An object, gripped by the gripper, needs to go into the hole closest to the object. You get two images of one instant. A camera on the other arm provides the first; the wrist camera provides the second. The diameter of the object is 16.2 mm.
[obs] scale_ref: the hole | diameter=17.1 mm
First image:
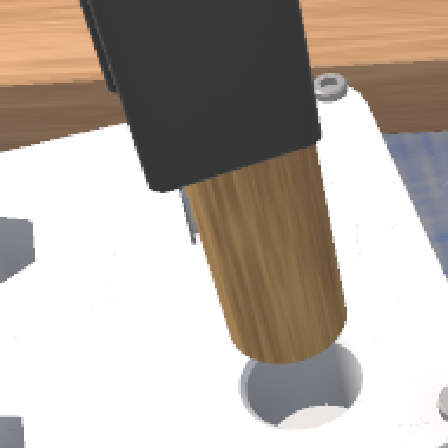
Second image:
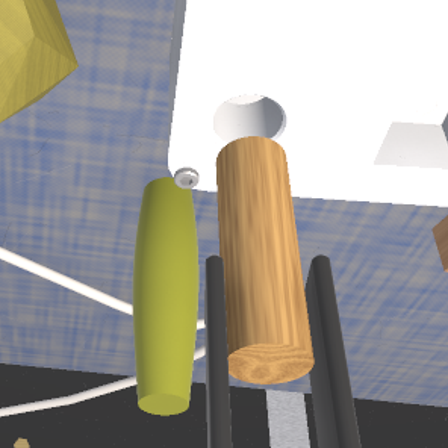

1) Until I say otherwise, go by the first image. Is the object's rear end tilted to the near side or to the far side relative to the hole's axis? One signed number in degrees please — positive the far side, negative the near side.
0

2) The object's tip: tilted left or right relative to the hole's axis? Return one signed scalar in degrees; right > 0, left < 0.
0

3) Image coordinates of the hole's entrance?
x=303, y=378

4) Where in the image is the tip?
x=287, y=318

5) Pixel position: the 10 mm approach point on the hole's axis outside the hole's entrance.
x=292, y=332

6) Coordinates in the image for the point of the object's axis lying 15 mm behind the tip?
x=268, y=238

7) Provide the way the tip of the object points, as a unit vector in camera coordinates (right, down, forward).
[0.08, 0.66, 0.75]

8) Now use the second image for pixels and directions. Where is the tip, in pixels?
x=251, y=161

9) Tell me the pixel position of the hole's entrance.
x=247, y=124

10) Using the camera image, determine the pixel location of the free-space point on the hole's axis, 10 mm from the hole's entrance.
x=250, y=153

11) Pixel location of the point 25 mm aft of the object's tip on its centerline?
x=258, y=248

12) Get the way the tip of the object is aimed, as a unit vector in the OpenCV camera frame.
[0.04, -0.77, 0.64]

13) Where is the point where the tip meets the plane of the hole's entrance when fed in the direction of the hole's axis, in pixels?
x=247, y=123

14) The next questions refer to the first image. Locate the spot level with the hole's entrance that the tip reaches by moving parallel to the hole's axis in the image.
x=302, y=379

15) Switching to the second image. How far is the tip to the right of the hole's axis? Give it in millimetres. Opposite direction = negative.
0.0

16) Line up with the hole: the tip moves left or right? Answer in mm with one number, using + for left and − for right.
0.0
